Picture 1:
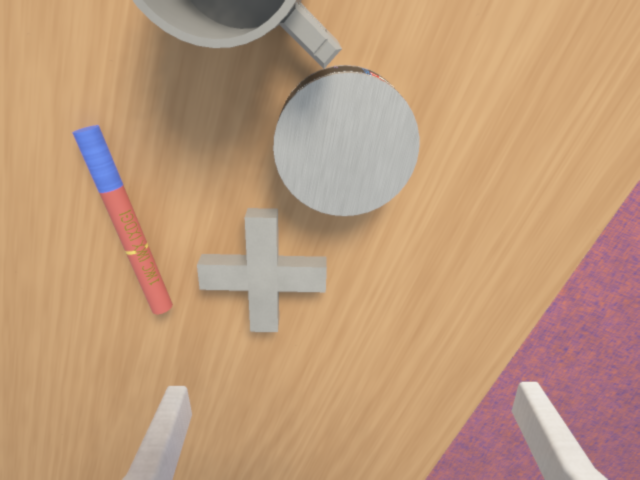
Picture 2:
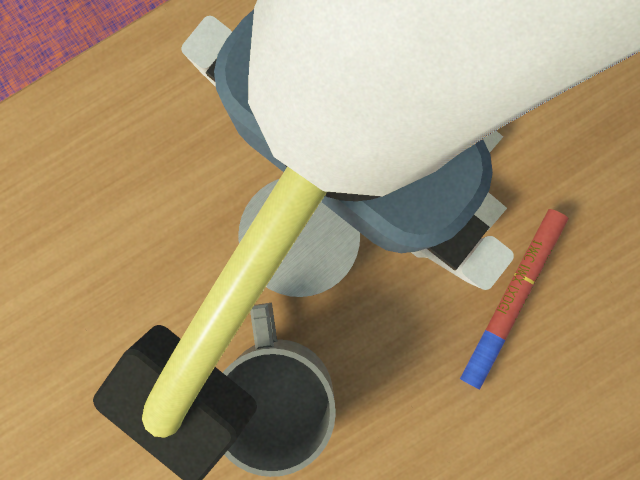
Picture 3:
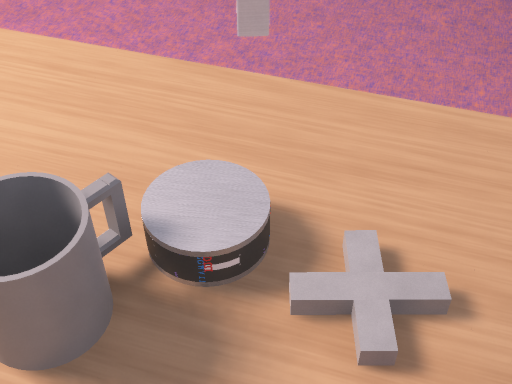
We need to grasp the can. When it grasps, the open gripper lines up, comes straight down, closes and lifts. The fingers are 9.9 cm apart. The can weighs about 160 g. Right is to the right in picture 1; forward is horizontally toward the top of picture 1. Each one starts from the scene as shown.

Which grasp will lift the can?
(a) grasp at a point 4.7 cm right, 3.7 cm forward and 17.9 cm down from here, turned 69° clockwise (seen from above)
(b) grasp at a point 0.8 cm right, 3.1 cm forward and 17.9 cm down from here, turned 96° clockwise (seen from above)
(b)
